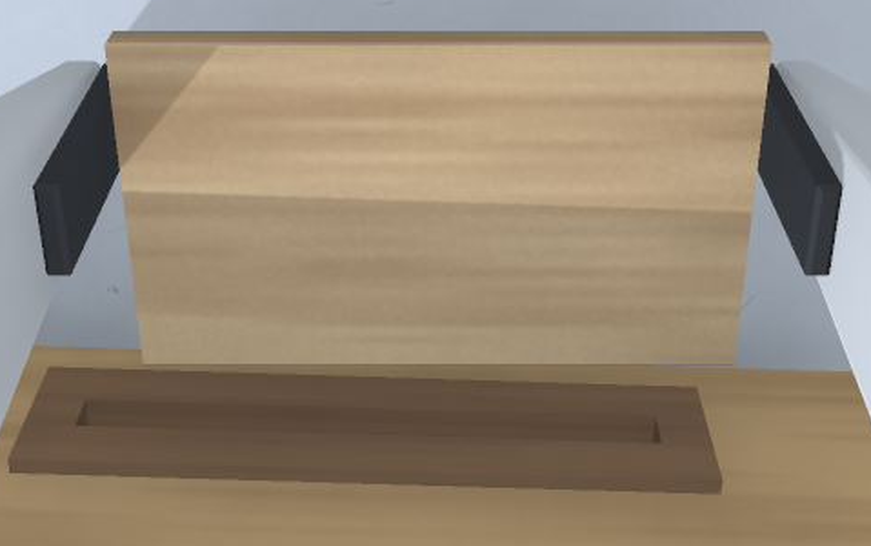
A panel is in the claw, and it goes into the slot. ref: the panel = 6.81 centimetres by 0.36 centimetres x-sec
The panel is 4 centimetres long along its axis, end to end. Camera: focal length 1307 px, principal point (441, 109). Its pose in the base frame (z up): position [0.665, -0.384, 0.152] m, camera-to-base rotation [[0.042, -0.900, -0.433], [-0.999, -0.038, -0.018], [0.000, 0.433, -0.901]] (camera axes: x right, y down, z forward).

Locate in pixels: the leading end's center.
(438, 356)
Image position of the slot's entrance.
(370, 421)
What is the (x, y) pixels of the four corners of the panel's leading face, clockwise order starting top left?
(149, 347), (727, 347), (733, 365), (143, 365)
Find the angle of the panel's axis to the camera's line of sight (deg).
53 deg
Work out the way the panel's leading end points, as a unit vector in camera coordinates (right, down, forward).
[0.00, 0.90, 0.44]
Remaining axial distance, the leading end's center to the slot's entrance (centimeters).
1.02 cm
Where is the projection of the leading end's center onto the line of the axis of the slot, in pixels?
(371, 351)
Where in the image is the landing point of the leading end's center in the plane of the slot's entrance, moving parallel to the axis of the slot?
(435, 425)
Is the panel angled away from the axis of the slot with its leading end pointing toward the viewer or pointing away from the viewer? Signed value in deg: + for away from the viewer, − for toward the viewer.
0
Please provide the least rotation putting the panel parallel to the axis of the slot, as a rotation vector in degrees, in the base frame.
[0, 0, -2]
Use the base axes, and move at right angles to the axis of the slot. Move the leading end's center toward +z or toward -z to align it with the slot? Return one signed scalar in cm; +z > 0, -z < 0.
-0.05
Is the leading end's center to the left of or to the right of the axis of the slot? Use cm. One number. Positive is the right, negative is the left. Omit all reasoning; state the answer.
0.78
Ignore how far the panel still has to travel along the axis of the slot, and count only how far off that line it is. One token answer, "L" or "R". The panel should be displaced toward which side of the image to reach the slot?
L
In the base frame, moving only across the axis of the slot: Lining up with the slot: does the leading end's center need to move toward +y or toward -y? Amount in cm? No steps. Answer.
+y, 0.78 cm
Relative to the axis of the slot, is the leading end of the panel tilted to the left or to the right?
right
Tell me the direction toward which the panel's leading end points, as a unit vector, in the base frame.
[-1.00, -0.04, 0.00]
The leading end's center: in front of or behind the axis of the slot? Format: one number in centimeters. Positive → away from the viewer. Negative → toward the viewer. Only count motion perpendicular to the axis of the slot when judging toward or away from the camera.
-0.06
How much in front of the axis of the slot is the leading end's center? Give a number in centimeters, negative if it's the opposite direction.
0.06
